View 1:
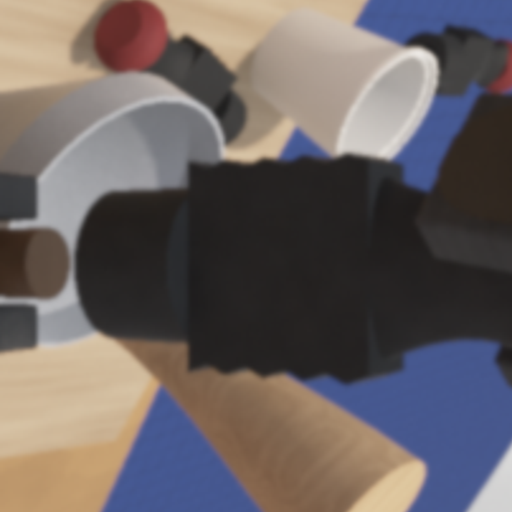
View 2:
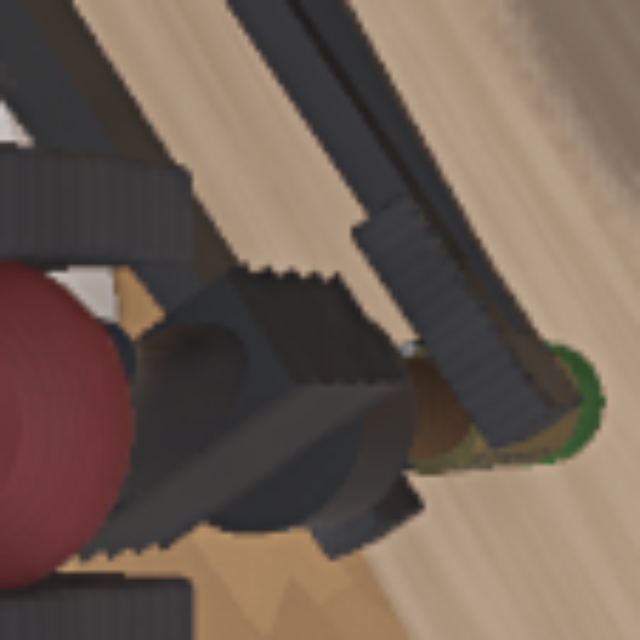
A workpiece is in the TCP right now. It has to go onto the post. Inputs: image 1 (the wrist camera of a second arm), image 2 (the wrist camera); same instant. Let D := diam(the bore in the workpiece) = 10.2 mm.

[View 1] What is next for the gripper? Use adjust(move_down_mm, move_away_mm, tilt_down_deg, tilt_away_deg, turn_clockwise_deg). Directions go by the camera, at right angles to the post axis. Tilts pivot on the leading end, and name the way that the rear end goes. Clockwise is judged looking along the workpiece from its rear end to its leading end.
adjust(0.0, 0.0, 0, 0, 0)
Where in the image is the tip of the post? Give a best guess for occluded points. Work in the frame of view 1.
(48, 263)
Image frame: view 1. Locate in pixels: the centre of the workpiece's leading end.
(116, 264)
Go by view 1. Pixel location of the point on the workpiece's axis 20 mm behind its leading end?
(255, 266)
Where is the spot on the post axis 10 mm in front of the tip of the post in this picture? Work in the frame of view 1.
(108, 264)
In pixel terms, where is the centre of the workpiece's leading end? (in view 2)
(309, 411)
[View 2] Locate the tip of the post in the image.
(353, 409)
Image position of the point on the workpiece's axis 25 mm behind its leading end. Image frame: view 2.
(193, 415)
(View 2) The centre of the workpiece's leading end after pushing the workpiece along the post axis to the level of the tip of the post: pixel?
(353, 409)
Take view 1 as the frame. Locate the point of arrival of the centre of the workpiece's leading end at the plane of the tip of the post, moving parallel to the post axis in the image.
(48, 263)
